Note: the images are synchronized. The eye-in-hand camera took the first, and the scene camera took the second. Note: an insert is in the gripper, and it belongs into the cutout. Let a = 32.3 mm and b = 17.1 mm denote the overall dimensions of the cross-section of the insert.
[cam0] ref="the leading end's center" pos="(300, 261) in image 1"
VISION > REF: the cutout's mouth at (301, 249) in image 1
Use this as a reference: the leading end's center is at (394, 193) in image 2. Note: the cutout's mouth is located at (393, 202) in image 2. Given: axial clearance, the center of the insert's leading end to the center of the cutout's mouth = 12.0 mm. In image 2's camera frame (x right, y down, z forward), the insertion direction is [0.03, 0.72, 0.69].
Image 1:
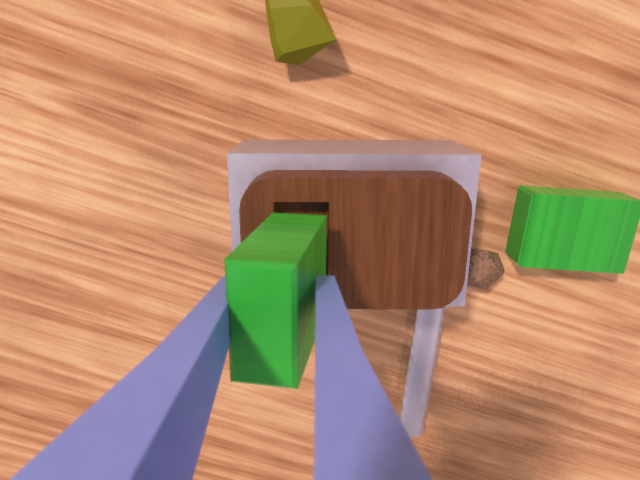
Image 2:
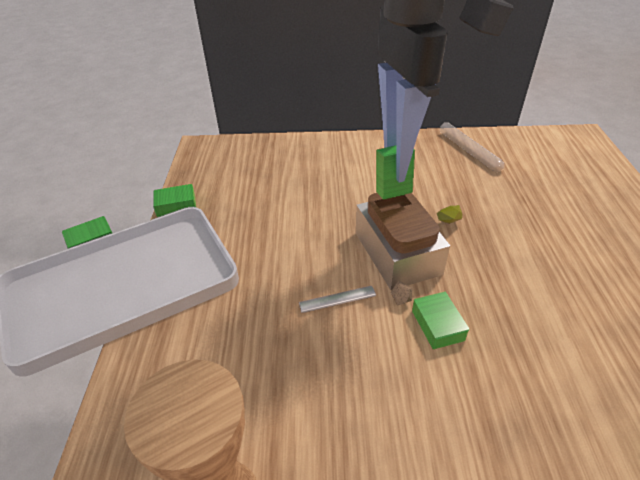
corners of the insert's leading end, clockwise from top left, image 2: (377, 193), (404, 186), (411, 193), (383, 199)
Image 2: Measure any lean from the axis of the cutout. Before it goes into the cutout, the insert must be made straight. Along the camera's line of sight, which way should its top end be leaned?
Toward the camera
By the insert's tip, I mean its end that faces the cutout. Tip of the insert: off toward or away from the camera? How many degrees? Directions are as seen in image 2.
Toward, 9°
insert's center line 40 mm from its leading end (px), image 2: (395, 155)
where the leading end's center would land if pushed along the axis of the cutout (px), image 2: (393, 202)
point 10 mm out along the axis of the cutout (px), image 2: (393, 194)
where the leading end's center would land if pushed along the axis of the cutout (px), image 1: (301, 249)
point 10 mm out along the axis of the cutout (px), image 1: (300, 259)
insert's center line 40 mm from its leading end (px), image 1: (268, 315)
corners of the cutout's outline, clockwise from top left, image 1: (273, 201), (329, 202), (327, 294), (275, 294)
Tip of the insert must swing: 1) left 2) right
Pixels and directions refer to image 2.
1
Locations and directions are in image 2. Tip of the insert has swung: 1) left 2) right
2
